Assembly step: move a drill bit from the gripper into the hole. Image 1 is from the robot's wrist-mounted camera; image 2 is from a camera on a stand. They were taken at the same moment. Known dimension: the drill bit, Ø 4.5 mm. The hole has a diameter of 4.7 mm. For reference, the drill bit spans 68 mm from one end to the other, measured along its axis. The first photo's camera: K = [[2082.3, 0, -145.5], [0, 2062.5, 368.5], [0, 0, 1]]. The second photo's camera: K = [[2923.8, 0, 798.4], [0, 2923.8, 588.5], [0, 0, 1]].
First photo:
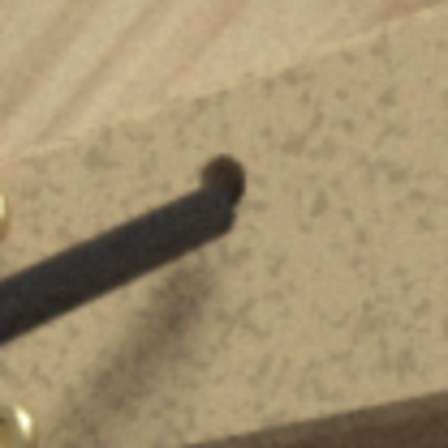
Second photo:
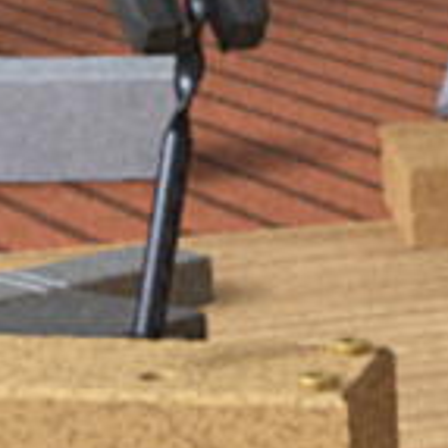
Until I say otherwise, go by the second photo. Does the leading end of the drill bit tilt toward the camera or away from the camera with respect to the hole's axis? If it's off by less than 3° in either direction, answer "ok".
toward
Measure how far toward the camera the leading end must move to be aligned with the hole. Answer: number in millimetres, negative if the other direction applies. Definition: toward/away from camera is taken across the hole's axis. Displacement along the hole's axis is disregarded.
4
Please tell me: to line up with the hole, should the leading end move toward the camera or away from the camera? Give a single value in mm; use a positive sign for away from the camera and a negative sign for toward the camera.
-4
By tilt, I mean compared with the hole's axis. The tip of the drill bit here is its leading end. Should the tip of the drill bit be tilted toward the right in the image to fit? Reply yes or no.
yes
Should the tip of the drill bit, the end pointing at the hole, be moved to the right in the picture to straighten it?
Yes
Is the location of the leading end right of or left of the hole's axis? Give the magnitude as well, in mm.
left, 1 mm
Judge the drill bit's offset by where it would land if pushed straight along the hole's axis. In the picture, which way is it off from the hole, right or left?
left
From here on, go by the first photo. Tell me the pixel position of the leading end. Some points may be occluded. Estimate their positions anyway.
(215, 210)
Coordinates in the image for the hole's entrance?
(219, 185)
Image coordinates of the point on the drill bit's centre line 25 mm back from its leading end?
(22, 302)
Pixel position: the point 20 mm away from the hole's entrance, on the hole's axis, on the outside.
(73, 153)
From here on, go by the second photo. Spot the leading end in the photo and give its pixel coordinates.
(147, 339)
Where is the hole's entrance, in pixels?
(156, 375)
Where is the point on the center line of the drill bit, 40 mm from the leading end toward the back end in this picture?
(189, 68)
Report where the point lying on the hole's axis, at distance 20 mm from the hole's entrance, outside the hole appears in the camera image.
(147, 239)
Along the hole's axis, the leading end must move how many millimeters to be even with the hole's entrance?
5 mm
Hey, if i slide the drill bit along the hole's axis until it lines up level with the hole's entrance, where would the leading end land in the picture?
(149, 369)
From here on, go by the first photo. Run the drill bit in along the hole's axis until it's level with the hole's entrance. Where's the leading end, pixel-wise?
(246, 216)
